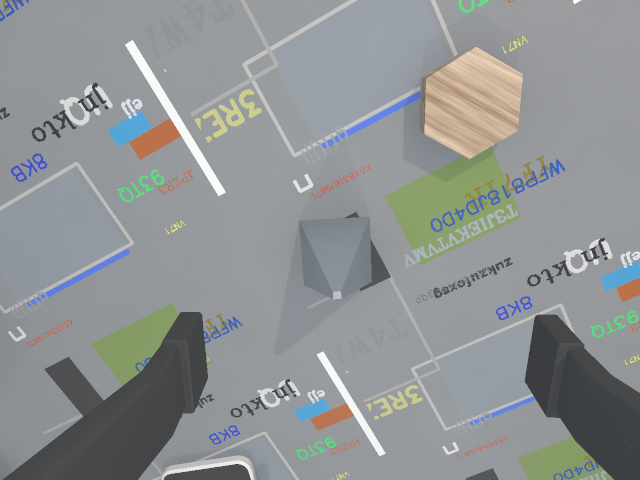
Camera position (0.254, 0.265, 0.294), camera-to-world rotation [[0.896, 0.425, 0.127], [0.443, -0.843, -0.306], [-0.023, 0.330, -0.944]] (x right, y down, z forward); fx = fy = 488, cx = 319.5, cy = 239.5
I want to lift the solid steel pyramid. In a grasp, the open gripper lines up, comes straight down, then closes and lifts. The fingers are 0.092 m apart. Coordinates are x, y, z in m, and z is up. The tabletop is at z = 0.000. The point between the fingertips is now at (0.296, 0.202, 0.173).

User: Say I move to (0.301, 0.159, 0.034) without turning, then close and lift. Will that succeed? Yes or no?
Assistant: Yes

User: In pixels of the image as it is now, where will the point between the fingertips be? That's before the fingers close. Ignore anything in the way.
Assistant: (322, 279)

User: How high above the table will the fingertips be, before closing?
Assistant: 0.034 m

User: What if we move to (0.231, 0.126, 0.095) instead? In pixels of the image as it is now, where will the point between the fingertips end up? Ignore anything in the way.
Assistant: (153, 327)

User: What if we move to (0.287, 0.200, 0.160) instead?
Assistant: (333, 317)

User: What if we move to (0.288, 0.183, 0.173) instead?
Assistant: (309, 386)

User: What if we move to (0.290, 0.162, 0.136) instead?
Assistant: (295, 370)
